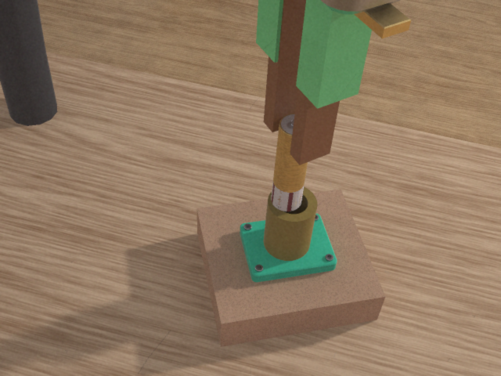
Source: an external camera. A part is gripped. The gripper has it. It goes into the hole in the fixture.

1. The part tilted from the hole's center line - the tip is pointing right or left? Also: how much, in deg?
0°
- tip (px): x=286, y=200
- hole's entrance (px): x=292, y=202
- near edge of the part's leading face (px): x=284, y=211
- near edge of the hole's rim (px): x=290, y=214
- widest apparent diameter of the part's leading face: 30 px
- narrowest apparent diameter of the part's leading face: 23 px
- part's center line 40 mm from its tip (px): x=291, y=159
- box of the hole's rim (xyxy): [277, 190, 307, 214]
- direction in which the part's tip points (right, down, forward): [-0.05, 0.67, 0.74]
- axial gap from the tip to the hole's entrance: 1 mm
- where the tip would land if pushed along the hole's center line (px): x=286, y=201
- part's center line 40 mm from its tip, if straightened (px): x=291, y=159
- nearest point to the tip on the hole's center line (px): x=292, y=201
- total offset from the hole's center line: 5 mm
